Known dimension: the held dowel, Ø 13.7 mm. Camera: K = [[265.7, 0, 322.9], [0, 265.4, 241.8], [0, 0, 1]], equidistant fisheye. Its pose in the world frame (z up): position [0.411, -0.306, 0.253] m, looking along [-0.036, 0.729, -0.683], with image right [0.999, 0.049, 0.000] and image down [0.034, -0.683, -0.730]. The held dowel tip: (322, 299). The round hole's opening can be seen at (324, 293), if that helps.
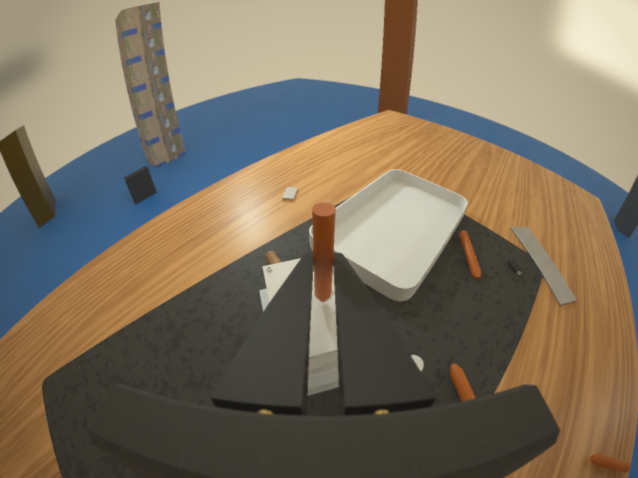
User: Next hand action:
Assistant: Shift the held dowel 0.001 m right and 0.007 m to the far side. Then push it straight in.
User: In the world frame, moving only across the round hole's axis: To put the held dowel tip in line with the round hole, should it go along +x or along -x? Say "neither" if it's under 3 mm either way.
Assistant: neither
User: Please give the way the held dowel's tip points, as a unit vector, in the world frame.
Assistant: [-0.01, 0.00, -1.00]
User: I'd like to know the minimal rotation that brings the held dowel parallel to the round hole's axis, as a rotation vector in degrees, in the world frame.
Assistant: [0, 0, 0]
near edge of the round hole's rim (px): (324, 301)
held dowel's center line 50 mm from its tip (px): (323, 256)
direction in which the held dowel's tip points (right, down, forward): [-0.01, 0.73, 0.68]
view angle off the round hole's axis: 36 degrees
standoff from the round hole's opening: 0.003 m
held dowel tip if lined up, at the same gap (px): (324, 291)
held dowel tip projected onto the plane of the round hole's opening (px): (322, 301)
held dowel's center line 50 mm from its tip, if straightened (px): (322, 256)
